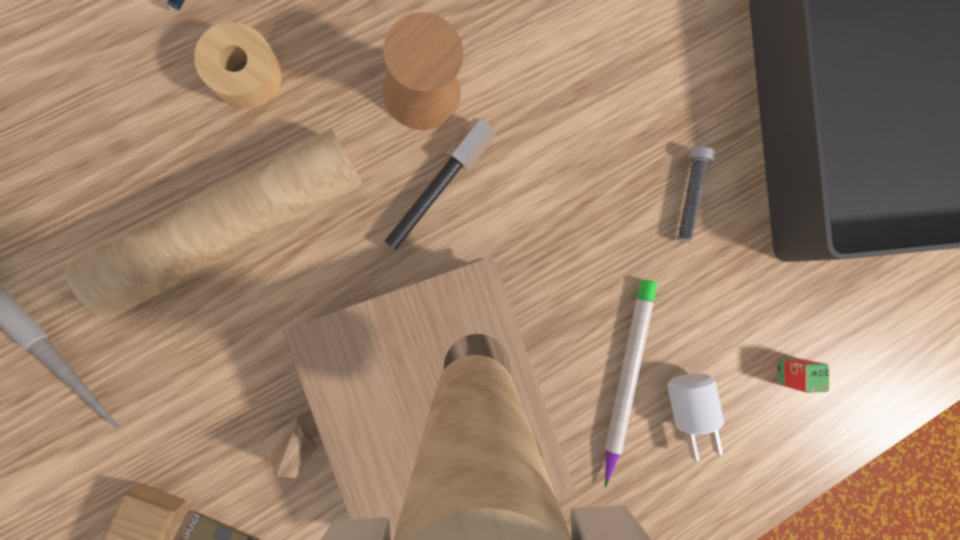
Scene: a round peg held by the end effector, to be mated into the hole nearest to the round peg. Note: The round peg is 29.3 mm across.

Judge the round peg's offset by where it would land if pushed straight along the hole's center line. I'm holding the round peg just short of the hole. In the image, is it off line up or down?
down
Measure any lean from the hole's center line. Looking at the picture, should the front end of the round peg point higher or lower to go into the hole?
lower
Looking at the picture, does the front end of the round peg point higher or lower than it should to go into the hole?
higher
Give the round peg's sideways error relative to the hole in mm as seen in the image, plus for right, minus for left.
-5.4 mm
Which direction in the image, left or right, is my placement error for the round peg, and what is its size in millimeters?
Left, 5.4 mm
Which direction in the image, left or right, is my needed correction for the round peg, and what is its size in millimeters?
Right, 5.4 mm
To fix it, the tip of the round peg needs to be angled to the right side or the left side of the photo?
It needs to be angled to the left side.
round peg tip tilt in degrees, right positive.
6
